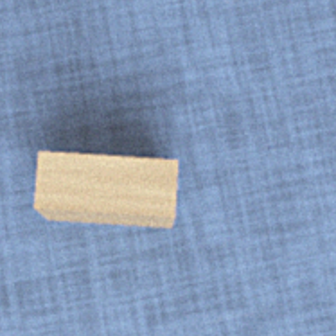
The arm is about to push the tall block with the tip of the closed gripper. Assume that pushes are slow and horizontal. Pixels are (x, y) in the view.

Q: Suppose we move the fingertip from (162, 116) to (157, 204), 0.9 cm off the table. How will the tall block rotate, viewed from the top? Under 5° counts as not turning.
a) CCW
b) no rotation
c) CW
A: c
